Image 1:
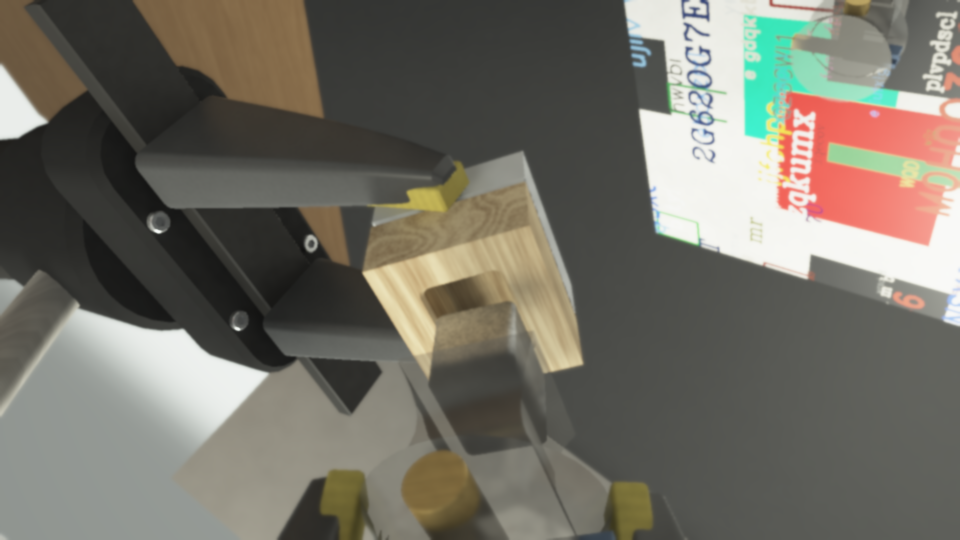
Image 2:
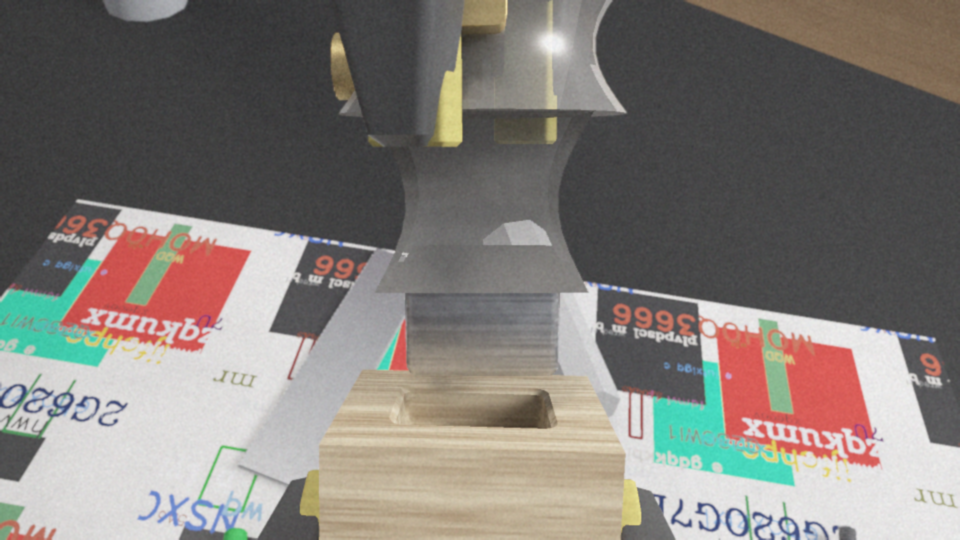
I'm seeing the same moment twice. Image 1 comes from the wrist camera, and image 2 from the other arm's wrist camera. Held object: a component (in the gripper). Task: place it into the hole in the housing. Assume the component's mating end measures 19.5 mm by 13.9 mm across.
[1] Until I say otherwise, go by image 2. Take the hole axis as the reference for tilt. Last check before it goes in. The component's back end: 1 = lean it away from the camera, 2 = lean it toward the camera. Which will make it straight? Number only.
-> 1
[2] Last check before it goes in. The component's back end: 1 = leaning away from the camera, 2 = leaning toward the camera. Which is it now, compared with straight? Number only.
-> 2
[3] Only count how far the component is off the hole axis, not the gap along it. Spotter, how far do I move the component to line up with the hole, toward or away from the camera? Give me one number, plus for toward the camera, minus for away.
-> +2 mm
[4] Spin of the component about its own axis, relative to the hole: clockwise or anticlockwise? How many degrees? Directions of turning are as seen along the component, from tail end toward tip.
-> Clockwise, 1°
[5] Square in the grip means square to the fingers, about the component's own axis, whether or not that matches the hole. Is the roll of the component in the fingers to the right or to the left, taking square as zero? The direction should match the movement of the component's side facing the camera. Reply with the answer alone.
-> Right
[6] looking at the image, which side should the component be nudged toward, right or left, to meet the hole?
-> left
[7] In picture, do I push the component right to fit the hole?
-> No
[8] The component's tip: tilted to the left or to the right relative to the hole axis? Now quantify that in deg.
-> Right, 2°
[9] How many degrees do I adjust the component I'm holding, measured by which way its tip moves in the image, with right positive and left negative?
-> -2°
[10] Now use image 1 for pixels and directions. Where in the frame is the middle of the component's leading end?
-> (492,346)
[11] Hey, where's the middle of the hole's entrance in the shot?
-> (479,321)
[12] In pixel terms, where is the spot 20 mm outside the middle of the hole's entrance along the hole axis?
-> (479,411)
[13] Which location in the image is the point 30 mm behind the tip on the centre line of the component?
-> (486,500)
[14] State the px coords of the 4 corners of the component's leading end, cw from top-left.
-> (437,316), (513,299), (543,373), (473,387)
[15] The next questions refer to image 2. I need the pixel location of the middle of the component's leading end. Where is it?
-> (482,359)
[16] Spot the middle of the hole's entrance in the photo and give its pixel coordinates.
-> (473,404)
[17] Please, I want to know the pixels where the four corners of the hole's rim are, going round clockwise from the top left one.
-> (405,386), (543,390), (553,426), (393,422)
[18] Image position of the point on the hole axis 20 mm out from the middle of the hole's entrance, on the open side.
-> (478,257)
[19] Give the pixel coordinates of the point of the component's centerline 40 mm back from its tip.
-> (482,53)
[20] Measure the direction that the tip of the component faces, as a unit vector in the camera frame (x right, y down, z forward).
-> [0.00, 0.98, 0.18]
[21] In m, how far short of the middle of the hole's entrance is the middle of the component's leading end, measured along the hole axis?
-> 0.006 m
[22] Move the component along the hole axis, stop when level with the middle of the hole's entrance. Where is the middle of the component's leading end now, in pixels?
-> (481,400)
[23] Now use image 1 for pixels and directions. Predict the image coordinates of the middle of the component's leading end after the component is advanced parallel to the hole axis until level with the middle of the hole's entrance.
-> (491,322)
